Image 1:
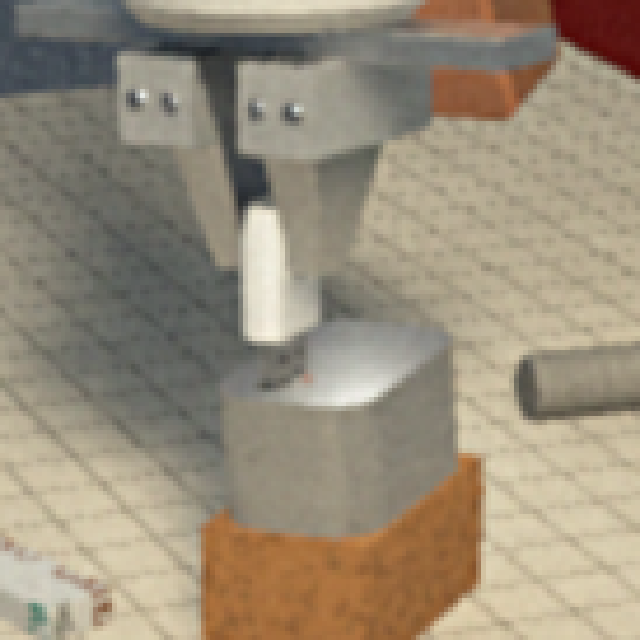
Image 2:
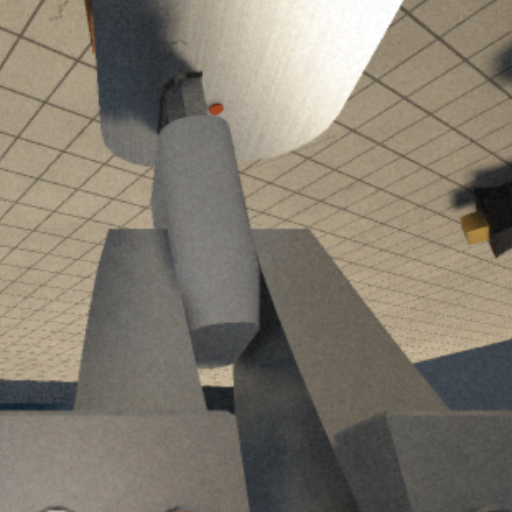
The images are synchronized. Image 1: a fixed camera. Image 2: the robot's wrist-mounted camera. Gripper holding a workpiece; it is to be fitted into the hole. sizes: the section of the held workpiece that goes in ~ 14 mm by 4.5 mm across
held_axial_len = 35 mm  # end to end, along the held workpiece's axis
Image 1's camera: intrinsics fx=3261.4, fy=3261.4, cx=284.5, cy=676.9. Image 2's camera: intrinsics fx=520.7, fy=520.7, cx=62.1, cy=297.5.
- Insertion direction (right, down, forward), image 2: [-0.01, -0.94, 0.35]
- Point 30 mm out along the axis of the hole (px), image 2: (197, 308)
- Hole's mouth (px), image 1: (282, 377)
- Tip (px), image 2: (177, 116)
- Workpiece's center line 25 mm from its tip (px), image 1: (280, 251)
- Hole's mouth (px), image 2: (177, 111)
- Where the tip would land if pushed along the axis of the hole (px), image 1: (281, 378)
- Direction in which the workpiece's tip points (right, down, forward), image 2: [-0.03, -0.91, 0.41]
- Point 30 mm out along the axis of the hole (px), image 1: (272, 229)
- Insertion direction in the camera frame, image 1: [0.07, 0.91, 0.40]
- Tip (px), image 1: (281, 375)
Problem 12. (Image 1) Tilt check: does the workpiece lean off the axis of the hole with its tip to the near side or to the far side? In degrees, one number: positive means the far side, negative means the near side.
-2
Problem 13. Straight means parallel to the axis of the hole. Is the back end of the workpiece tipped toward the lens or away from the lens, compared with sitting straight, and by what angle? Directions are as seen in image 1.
Away from the lens, 2°
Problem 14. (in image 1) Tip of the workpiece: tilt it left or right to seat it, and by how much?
Right by 3°
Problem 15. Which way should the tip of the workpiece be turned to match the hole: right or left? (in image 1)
Right
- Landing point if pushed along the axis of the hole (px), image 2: (177, 112)
